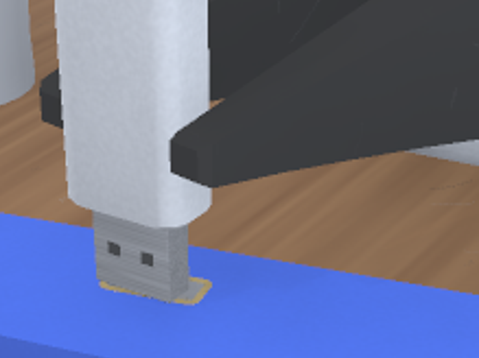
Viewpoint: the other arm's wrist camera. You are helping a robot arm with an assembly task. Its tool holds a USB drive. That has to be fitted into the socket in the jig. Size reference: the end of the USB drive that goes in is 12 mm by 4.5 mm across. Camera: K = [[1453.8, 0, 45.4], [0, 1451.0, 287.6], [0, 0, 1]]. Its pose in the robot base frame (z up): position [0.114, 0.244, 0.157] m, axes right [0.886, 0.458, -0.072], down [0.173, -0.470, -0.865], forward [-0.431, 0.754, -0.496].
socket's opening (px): (155, 284)
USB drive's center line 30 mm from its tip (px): (132, 70)
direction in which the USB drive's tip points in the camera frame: [0.07, 0.87, 0.50]
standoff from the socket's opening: 1.9 mm
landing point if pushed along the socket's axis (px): (143, 297)

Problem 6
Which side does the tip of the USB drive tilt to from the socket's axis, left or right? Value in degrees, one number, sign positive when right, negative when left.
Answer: 0.0

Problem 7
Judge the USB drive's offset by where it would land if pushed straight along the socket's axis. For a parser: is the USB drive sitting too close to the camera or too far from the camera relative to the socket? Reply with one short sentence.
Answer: It is too close to the camera.

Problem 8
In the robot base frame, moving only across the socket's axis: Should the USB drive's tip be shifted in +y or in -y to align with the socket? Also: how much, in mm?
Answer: +y, 3.8 mm

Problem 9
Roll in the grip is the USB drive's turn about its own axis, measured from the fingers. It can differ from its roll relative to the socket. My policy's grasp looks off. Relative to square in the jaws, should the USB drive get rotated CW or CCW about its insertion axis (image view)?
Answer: CW

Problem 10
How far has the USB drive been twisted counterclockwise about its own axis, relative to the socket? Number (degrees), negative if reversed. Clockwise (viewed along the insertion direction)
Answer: -11.7

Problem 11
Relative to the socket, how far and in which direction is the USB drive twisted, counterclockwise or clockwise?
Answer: It's twisted 11.7° clockwise.

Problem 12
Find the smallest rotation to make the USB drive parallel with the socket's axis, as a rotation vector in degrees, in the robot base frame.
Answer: [0, 0, 0]

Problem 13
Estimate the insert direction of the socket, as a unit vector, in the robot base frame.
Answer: [0.00, 0.00, -1.00]
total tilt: 0.0°
